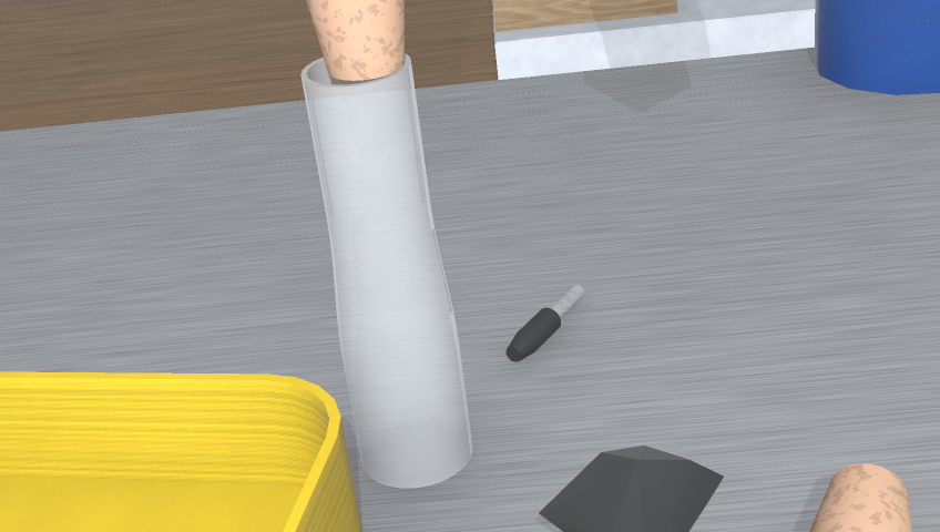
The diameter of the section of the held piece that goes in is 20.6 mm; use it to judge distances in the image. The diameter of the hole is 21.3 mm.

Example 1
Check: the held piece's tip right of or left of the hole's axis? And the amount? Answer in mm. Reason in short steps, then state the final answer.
Lower end at (366, 66), hole at (355, 66)
Gap along the axis ≈ 0.1 mm
Pushed straight in, it lands at (366, 67)
Its miss has a component of 10.7 px right
Scale that way ≈ 4.69 px/mm
Offset = 10.7 / 4.69 = 2.3 mm
So: 2.3 mm right
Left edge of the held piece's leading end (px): (328, 72)
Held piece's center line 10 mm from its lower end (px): (359, 21)
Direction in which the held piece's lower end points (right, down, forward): [0.11, 0.88, 0.47]
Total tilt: 0°
